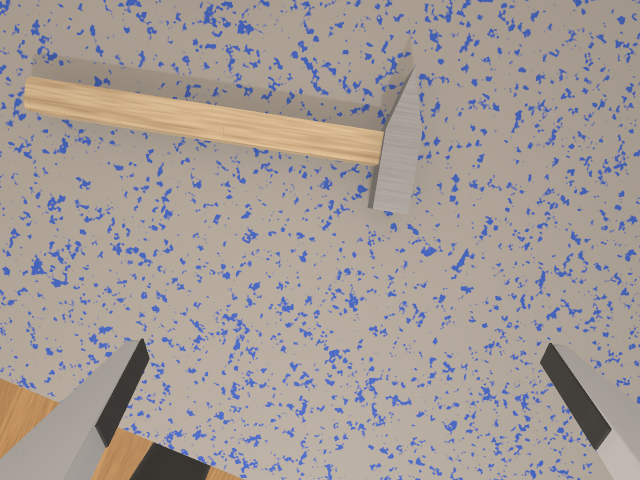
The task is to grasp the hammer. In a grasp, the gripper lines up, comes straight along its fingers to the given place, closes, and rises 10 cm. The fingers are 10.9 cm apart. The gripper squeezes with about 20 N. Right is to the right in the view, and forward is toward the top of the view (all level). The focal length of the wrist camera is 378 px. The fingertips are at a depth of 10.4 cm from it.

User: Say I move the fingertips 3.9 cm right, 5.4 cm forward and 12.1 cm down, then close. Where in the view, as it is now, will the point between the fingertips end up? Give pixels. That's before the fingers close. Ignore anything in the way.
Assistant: (397, 175)

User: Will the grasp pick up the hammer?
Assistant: Yes

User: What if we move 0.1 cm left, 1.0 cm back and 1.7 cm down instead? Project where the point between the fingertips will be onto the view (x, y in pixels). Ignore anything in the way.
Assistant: (339, 357)

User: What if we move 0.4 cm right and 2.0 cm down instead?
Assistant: (354, 325)

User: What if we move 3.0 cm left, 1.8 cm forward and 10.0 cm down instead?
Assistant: (275, 242)

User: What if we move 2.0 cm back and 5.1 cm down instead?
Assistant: (336, 347)

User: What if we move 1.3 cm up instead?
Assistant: (352, 372)

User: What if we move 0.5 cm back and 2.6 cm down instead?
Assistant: (340, 335)

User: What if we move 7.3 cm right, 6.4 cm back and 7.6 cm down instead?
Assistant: (479, 409)

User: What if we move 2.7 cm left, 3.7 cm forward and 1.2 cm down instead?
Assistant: (251, 213)
